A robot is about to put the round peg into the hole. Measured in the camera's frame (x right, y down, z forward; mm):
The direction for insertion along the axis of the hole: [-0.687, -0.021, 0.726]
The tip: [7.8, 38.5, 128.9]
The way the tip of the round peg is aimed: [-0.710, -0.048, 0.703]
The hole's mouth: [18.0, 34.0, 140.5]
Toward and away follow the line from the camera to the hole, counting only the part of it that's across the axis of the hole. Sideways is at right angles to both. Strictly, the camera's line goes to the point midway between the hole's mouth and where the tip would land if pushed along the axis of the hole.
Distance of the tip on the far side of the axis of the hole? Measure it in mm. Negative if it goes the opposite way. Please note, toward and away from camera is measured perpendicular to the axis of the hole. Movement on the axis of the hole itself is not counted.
-12.8
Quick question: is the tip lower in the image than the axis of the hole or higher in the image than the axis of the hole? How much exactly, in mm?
lower, 9.6 mm
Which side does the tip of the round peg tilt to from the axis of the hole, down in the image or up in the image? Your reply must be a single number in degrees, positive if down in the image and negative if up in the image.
-1
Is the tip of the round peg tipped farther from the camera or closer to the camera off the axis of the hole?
closer
